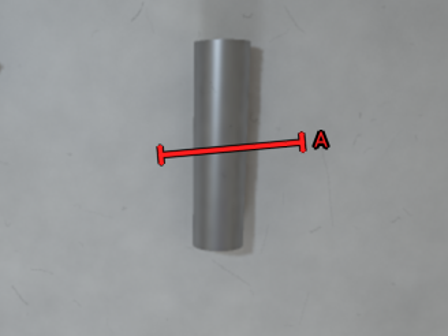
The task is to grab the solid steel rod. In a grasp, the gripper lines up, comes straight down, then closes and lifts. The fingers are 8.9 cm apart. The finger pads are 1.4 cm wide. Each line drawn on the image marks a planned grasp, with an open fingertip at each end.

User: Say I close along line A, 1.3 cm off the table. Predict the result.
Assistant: It's held firmly, and lifts cleanly.
